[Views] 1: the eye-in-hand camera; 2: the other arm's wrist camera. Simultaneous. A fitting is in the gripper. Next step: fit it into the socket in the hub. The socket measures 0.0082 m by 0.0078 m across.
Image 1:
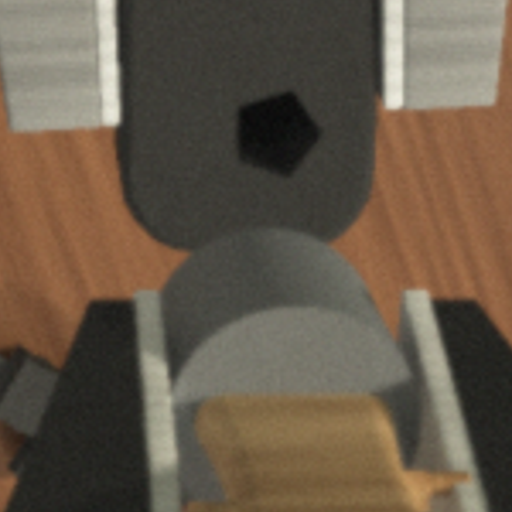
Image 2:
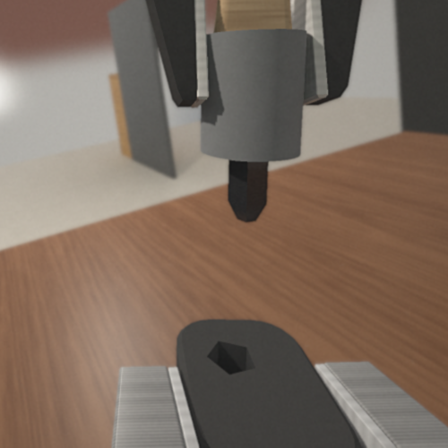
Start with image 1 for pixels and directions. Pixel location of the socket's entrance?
(275, 133)
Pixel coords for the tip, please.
(247, 286)
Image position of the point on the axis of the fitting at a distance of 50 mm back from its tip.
(321, 505)
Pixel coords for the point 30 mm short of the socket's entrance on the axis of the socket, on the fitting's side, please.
(313, 217)
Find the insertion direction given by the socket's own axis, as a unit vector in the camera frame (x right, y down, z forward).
[0.01, -0.27, 0.96]
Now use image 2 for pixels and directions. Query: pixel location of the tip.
(246, 219)
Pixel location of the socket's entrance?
(231, 356)
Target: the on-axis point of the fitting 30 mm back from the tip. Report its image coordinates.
(251, 59)
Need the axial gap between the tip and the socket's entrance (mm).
22 mm
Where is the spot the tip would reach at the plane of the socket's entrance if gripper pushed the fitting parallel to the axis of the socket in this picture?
(242, 328)
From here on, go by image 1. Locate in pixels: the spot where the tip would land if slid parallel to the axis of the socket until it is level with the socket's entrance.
(226, 218)
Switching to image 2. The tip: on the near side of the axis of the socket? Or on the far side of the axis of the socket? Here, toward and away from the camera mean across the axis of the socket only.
far side
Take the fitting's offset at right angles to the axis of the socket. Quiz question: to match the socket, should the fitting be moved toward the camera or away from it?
Toward it
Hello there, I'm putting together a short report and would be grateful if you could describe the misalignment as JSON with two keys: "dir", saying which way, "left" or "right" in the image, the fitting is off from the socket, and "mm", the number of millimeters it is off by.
{"dir": "right", "mm": 2}
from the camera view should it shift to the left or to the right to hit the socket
to the left
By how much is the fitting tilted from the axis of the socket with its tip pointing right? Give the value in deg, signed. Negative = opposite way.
0.2
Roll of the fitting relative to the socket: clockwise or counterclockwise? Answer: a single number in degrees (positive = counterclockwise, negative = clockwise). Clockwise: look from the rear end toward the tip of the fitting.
0.0
